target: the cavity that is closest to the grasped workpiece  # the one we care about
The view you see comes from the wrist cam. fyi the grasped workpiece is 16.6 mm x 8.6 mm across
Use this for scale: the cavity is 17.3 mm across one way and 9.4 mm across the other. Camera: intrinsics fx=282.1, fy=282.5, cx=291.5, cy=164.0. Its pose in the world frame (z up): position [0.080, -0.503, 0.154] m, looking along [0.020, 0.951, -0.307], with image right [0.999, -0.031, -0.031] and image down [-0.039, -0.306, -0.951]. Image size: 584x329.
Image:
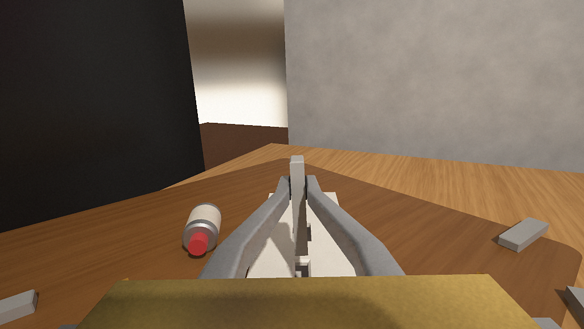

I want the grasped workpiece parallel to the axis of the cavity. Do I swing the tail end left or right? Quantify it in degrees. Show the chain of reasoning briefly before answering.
Tip at [301, 249]
50 mm back along its center line: [297, 179]
If it were straight, that would be at [299, 180]
The difference has a component of 1.9 px left
At about 1.6 px/mm, that's 1.9 / 1.6 = 1.2 mm
Its tail end leans asin(1.2 / 50) = 1° that way, so its tip points right
Final answer: Right, 1 degree
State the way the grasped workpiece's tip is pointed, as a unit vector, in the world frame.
[0.02, -0.04, -1.00]
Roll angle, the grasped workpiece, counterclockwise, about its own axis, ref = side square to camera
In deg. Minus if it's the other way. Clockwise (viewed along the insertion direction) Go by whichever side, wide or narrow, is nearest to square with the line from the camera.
-1
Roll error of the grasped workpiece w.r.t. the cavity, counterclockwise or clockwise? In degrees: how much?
Counterclockwise, 1 degree
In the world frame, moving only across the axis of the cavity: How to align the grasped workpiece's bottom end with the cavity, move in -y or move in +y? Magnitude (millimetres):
0.0 mm
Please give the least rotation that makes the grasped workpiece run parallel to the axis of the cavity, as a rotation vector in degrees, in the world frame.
[2, 1, 0]
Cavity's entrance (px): [301, 268]
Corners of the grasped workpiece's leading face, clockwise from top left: [296, 243], [306, 243], [306, 255], [296, 256]
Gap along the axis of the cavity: 15.1 mm
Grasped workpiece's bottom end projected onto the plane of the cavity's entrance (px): [301, 268]
